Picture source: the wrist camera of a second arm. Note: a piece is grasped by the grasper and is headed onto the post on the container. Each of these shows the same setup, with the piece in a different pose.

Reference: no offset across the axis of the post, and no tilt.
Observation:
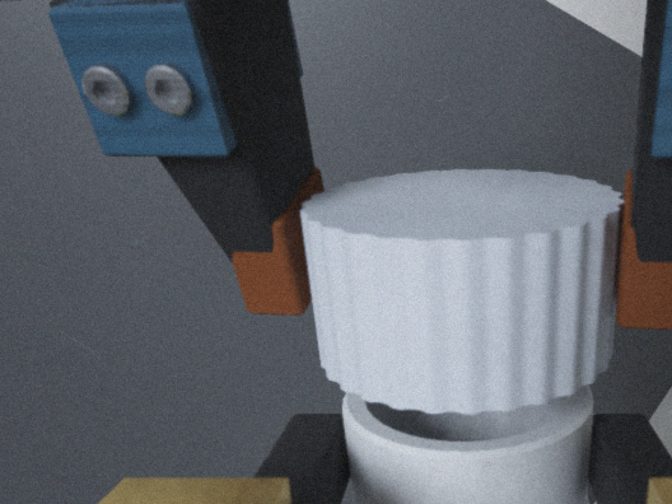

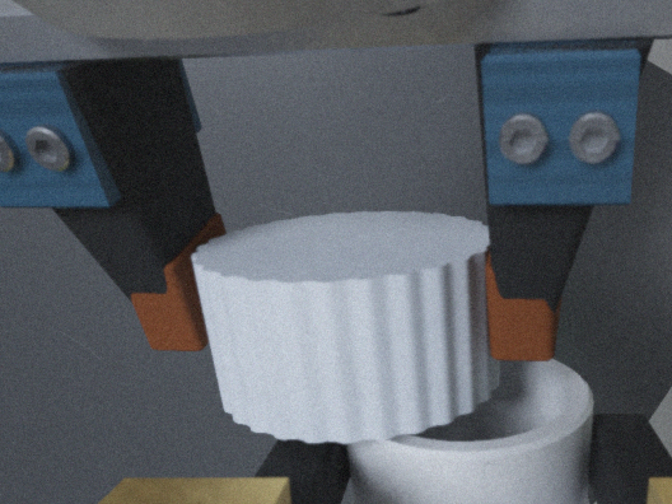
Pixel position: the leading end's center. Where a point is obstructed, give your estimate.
(363, 379)

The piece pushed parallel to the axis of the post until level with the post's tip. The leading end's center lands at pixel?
(363, 385)

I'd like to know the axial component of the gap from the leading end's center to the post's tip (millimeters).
1.0 mm

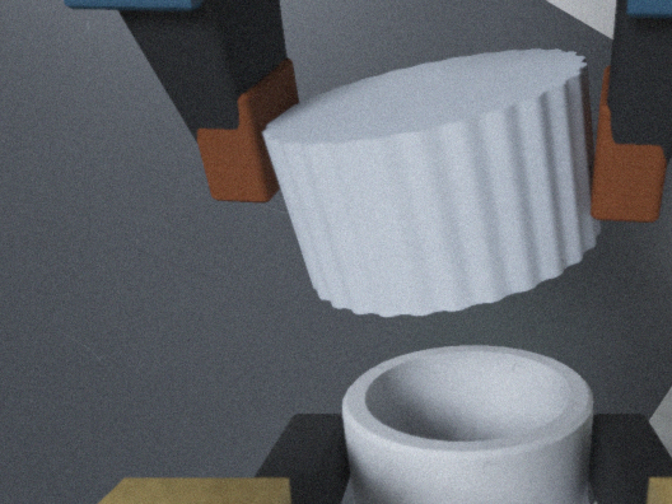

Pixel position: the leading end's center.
(454, 247)

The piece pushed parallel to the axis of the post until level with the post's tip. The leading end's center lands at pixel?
(458, 372)

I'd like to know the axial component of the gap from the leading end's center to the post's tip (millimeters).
22.3 mm

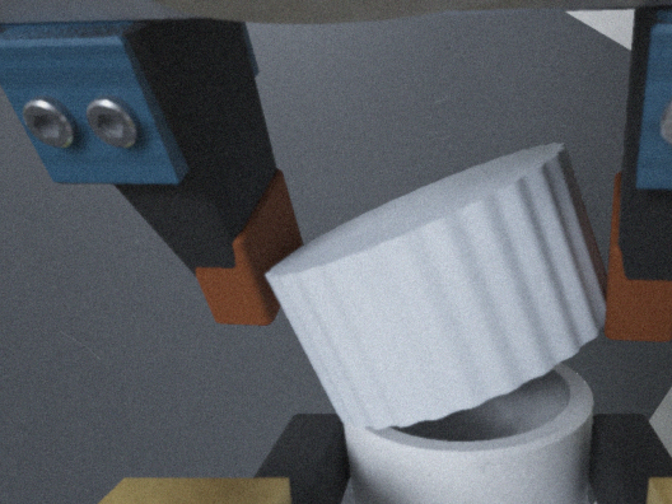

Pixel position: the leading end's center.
(471, 350)

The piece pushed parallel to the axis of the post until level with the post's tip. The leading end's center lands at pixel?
(473, 398)

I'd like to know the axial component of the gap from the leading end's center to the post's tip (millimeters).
8.6 mm

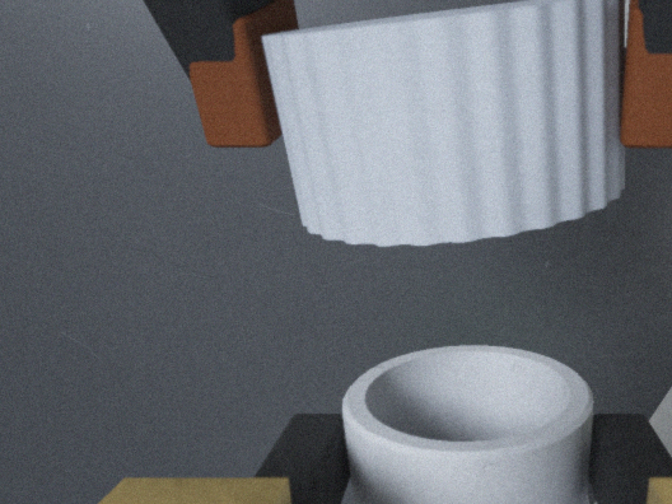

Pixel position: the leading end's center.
(461, 198)

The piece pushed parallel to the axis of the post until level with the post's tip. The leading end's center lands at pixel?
(467, 391)

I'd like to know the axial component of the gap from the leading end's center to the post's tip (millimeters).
31.7 mm

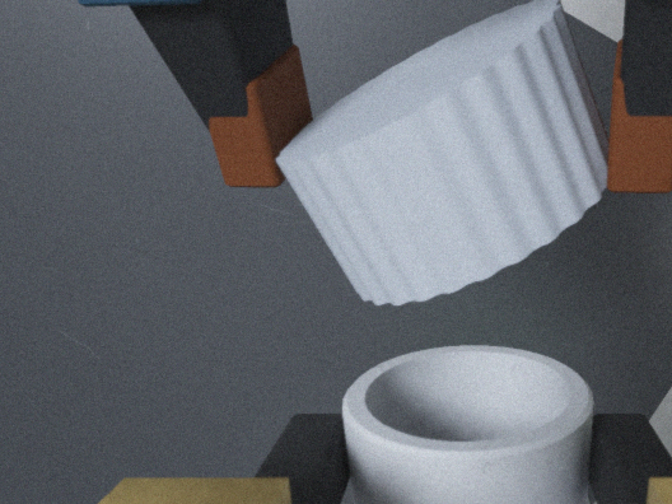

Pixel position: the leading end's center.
(479, 220)

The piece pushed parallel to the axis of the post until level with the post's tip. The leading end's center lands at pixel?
(482, 362)

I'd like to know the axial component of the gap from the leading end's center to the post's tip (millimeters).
25.4 mm

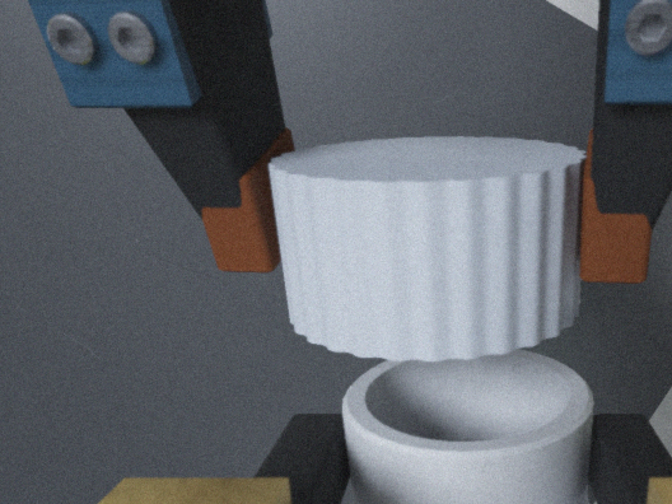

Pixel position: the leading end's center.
(435, 307)

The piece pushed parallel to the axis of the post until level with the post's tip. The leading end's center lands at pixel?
(438, 380)

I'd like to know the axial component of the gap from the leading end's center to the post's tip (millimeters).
13.2 mm

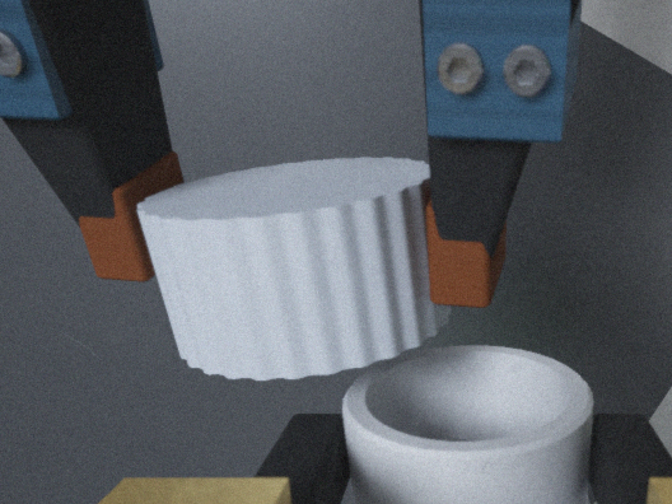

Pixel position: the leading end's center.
(317, 324)

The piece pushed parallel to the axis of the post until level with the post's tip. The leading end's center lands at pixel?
(323, 368)

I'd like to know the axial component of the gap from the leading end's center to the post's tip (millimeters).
8.5 mm
